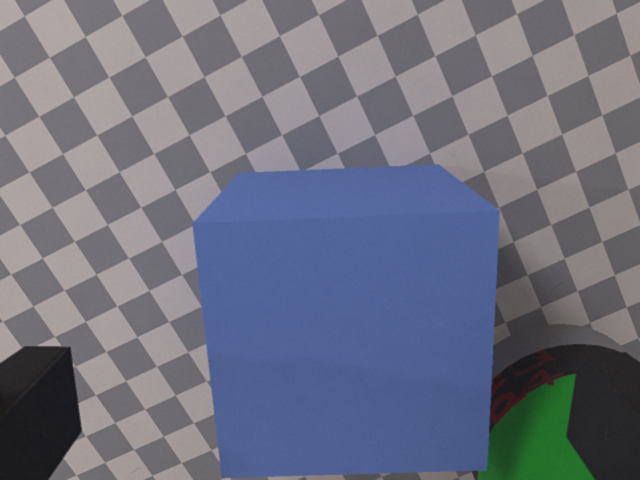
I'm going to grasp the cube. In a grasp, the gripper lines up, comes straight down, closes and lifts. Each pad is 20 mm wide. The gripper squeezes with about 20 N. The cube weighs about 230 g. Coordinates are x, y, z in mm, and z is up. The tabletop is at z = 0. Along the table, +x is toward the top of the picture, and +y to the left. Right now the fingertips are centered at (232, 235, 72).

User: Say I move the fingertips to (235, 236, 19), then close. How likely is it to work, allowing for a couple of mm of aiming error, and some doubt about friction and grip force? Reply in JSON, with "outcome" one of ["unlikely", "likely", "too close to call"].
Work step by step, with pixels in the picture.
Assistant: Open fingertips: (148, 287) and (495, 291)
Their height above the table: 19 mm
Way in: clear.
The fingers overlap it by 44 mm from their tips.
Width at the pads: 66 mm
Once gripped, the pads press on it about 10° from head-on.
Weight: about 230 g
Center of mass: (344, 299), 2 mm horizontally from the middle of where it's gripped
The pads can hold that.
Answer: {"outcome": "likely"}

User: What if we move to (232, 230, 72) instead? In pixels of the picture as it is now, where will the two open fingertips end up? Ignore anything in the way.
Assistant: (100, 389) and (595, 395)
